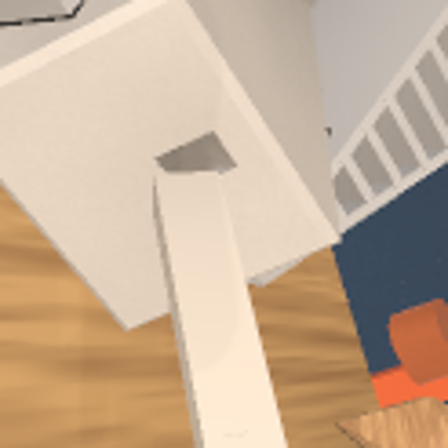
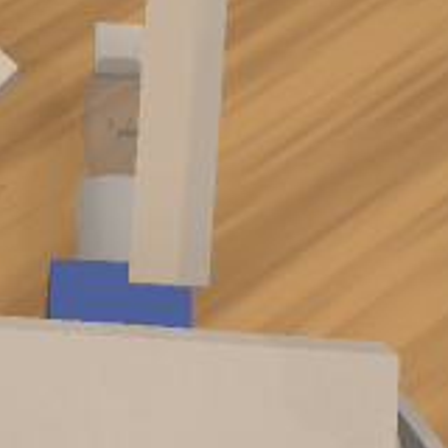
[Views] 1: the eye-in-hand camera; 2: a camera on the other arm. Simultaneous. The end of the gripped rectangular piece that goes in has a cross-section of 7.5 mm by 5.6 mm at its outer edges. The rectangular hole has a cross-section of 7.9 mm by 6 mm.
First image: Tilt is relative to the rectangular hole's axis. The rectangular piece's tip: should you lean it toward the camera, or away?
toward

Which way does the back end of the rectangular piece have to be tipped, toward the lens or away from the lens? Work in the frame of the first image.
Away from the lens

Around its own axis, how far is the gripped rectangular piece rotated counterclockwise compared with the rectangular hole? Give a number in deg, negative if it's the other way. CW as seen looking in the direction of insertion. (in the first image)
-31

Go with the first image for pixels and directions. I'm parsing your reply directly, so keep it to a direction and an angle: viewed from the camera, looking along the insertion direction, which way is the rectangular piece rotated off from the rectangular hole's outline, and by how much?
clockwise 31°

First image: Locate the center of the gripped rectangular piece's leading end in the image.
[185, 191]

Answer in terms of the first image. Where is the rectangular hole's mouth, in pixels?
[196, 163]

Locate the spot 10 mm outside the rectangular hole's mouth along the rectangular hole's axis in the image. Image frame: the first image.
[197, 217]

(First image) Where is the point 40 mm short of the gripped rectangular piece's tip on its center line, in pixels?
[236, 434]

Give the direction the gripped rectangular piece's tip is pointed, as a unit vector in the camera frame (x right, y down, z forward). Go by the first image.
[-0.12, -0.68, 0.73]

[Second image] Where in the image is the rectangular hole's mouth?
[161, 333]

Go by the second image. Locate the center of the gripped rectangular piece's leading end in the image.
[169, 285]

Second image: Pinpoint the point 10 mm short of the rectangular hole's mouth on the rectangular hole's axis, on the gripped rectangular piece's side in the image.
[167, 238]

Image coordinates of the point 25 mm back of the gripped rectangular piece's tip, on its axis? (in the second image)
[184, 49]

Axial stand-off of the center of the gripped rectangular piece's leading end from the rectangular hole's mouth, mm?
5 mm

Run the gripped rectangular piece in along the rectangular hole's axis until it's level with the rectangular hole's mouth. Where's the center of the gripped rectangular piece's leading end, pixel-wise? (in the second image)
[166, 334]

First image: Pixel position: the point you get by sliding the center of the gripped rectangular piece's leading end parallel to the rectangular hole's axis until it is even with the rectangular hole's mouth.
[184, 164]
